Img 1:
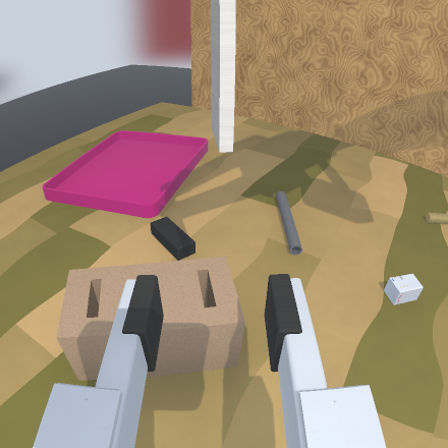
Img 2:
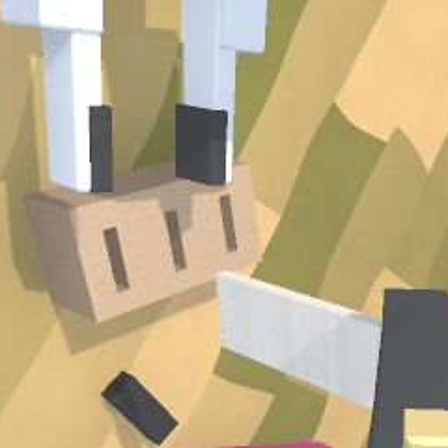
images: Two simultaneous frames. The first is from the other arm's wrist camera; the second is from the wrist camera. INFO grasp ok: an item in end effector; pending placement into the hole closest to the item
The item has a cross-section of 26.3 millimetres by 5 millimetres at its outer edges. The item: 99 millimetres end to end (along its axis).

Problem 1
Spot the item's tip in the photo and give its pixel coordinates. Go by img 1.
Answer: [221, 139]

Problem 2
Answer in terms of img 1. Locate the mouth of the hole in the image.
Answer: [206, 287]

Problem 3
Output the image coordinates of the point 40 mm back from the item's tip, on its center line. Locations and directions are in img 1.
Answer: [222, 36]

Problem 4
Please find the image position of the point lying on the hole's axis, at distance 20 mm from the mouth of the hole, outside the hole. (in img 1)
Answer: [206, 258]

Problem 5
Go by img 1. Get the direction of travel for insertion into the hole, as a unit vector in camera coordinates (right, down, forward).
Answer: [0.00, 0.78, 0.62]

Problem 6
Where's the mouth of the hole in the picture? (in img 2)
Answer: [116, 260]

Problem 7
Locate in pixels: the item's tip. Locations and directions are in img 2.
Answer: [224, 308]

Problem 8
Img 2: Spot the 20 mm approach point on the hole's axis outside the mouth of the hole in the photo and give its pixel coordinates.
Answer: [142, 269]

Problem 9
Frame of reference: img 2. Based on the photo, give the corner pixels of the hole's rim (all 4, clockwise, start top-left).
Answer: [102, 230], [116, 226], [129, 288], [117, 293]

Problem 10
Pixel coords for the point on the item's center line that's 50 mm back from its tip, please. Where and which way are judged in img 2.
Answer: [329, 347]

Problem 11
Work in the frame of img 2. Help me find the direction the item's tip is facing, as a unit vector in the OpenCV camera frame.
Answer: [-0.74, -0.27, 0.61]

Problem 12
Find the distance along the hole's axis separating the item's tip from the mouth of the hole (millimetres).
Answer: 79.6 mm

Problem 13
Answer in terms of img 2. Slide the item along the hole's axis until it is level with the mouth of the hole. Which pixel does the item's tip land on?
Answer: [105, 264]

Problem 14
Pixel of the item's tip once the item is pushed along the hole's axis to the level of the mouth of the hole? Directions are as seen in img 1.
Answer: [215, 286]

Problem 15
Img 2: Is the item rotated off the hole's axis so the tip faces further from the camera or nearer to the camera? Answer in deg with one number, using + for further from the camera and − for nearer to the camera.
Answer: -1

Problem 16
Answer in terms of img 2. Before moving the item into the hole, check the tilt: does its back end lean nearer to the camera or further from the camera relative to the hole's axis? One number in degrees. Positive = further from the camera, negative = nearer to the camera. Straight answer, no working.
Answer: 1

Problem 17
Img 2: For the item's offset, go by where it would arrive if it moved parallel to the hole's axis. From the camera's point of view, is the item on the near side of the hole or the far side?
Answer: The near side.

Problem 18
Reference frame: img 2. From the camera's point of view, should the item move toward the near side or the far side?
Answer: Toward the far side.

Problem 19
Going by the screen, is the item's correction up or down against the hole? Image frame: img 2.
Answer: The correction is up on the screen.

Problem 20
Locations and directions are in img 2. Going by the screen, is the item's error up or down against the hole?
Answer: The error is down on the screen.

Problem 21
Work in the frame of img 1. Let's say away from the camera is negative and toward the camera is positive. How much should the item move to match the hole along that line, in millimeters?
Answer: +1.2 mm
